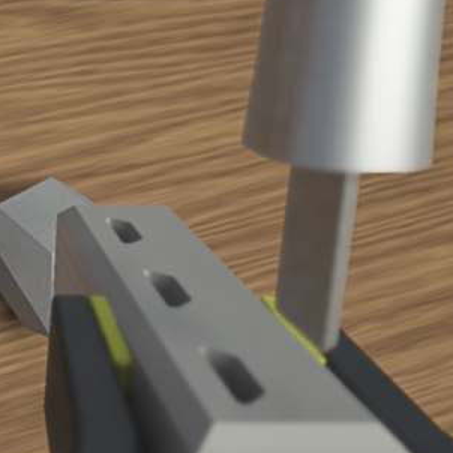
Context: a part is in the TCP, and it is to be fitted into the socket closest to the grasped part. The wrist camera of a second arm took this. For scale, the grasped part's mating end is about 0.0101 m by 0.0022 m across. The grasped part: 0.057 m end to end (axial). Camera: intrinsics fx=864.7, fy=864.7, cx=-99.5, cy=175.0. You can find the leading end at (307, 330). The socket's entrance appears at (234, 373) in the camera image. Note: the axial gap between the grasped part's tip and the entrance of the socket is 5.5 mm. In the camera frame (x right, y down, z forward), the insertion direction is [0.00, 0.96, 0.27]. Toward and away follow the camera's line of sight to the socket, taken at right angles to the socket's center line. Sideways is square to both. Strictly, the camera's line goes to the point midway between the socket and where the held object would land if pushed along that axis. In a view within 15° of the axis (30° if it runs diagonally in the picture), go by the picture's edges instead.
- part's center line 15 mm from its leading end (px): (328, 172)
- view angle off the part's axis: 67.8 deg
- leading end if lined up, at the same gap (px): (240, 321)
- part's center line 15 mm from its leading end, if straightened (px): (329, 173)
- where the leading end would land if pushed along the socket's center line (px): (300, 383)
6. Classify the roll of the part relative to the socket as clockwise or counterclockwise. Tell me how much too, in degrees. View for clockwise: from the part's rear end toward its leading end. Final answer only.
0.0 deg
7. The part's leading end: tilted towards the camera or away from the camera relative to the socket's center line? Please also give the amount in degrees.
towards, 1.0 deg
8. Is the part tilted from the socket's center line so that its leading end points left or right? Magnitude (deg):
right, 0.4 deg
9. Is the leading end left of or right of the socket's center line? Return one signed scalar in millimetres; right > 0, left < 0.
6
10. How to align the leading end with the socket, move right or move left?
left
